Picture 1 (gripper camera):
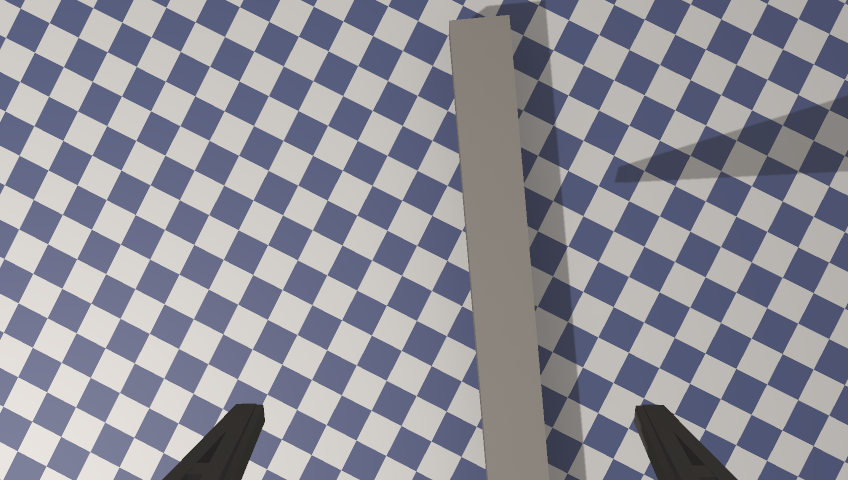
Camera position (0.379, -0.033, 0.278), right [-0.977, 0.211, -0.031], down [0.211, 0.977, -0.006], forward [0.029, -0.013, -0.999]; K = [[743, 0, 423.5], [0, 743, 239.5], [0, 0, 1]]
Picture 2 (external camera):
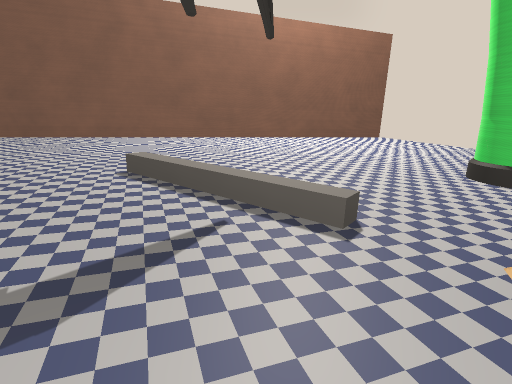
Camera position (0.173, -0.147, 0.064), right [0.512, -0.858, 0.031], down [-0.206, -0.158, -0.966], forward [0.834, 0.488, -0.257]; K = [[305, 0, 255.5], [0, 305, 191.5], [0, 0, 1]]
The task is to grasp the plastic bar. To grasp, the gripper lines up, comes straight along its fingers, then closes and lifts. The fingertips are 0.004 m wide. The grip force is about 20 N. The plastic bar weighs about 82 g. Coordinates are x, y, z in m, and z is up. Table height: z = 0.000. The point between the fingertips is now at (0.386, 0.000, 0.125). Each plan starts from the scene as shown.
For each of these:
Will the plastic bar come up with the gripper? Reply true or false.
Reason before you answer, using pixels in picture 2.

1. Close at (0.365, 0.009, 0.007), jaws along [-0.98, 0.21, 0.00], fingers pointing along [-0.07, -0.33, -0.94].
Open fingertips: (170, 189) and (243, 175)
Their height above the table: 0.007 m
Way in: clear.
The fingers overlap it by 0.013 m from their tips.
Width at the pads: 0.021 m
Once gripped, the pads press on it about 5° from head-on.
Weight: about 82 g
Center of mass: (214, 178)
The pads can hold that.
Answer: true

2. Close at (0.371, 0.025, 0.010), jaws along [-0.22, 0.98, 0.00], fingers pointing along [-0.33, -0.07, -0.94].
Open fingertips: (162, 170) and (241, 178)
Their height above the table: 0.010 m
Way in: a finger hits the plastic bar at (161, 160).
Answer: false

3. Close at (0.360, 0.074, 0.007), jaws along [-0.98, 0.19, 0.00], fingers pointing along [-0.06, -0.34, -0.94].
Open fingertips: (109, 177) and (185, 167)
Their height above the table: 0.007 m
Way in: clear.
The fingers overlap it by 0.013 m from their tips.
Width at the pads: 0.022 m
Once gripped, the pads press on it about 10° from head-on.
Weight: about 82 g
Center of mass: (214, 178)
The pads can hold that.
Answer: true

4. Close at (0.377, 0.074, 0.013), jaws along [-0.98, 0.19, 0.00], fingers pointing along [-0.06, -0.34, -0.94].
Open fingertips: (126, 168) and (197, 159)
Their height above the table: 0.013 m
Way in: clear.
The fingers overlap it by 0.007 m from their tips.
Width at the pads: 0.020 m
Once gripped, the pads press on it head-on.
Weight: about 82 g
Center of mass: (214, 178)
The pads can hold that.
Answer: true

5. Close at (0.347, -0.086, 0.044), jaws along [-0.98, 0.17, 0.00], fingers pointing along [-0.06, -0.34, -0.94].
Open fingertips: (279, 153) and (345, 144)
Their height above the table: 0.044 m
Way in: clear.
Between the pads: nothing. They close 0.026 m short of it.
Answer: false
